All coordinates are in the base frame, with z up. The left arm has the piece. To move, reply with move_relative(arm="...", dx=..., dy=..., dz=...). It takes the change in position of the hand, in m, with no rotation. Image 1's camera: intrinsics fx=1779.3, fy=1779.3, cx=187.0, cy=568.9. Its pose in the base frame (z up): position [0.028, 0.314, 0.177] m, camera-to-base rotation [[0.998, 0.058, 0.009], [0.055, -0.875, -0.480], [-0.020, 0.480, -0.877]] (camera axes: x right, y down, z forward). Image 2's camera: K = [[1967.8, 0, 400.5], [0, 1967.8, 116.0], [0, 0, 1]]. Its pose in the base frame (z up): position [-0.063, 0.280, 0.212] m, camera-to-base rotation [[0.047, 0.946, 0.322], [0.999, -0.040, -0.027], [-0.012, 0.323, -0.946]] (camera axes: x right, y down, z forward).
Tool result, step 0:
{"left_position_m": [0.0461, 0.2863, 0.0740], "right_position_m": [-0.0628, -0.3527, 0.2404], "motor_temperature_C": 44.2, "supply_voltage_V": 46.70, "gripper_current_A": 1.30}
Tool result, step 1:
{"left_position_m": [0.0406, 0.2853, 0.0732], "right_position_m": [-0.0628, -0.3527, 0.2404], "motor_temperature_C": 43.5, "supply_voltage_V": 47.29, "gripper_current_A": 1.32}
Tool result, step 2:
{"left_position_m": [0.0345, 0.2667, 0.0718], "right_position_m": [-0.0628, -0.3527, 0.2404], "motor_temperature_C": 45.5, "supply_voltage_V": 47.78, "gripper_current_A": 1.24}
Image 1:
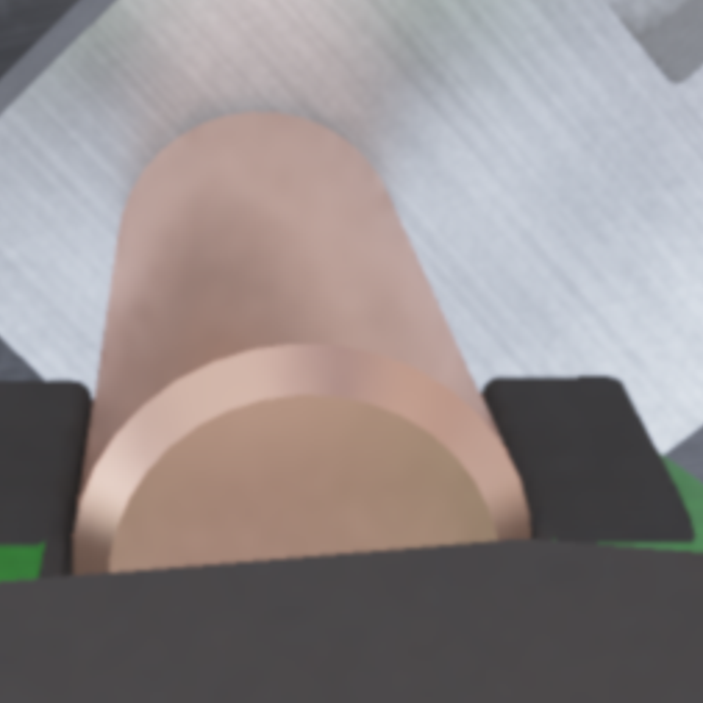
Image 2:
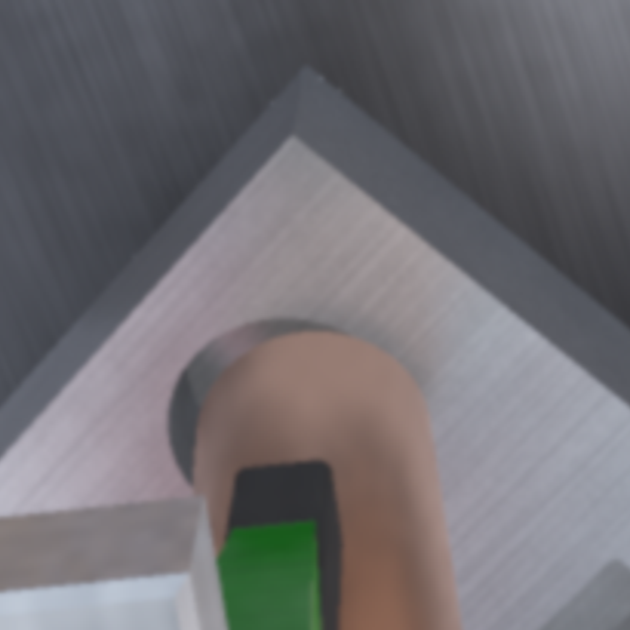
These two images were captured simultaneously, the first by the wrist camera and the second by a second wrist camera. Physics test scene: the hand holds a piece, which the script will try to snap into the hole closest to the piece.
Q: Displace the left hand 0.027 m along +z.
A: move_relative(arm="left", dx=0.0000, dy=0.0000, dz=0.0270)
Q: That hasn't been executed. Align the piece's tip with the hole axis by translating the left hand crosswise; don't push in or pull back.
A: move_relative(arm="left", dx=0.0003, dy=-0.0029, dz=0.0000)
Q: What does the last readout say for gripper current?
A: 1.24 A
